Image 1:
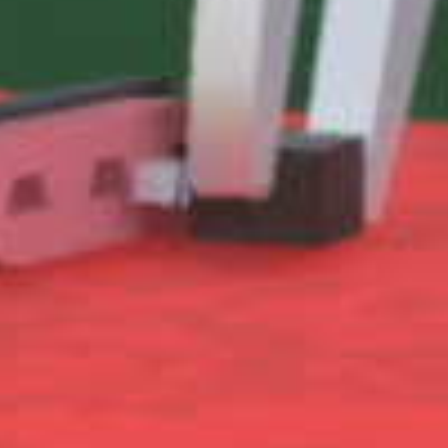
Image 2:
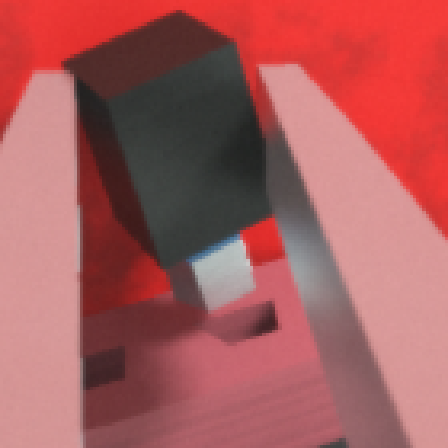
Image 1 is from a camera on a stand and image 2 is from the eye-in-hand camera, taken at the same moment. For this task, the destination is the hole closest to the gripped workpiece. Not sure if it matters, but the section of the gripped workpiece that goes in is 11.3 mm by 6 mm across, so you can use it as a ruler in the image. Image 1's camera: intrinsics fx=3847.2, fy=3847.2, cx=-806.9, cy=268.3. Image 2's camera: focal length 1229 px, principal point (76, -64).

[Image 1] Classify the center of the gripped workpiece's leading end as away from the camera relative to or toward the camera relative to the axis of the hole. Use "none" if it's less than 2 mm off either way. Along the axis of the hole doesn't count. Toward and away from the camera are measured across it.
away

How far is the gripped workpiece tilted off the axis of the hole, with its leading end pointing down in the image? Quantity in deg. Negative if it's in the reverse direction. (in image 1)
-1

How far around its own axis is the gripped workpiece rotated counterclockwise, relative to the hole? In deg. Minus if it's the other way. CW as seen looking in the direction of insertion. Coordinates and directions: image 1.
+1

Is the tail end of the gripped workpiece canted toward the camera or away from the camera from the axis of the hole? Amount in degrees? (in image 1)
away, 12°

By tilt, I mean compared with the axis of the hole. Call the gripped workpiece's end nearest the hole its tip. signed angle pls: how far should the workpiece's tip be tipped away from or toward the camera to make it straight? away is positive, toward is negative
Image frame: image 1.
+12°

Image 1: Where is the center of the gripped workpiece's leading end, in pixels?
(145, 177)

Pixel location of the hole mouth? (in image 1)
(109, 177)

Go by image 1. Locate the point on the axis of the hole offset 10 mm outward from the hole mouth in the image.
(157, 179)

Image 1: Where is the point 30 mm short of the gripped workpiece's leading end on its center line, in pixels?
(315, 189)

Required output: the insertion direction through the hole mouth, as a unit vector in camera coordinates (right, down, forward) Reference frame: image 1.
[-0.63, -0.05, 0.78]

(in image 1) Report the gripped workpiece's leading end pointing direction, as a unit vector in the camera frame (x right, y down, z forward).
[-0.77, -0.08, 0.63]

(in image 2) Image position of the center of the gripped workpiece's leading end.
(222, 291)

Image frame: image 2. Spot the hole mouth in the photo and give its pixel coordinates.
(243, 324)

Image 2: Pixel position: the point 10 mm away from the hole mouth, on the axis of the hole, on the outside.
(238, 256)

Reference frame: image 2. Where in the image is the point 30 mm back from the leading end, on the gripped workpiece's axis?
(156, 87)

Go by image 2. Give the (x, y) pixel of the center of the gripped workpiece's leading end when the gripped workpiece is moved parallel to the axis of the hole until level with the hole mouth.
(225, 328)

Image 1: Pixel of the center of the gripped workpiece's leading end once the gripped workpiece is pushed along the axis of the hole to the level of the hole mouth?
(118, 176)
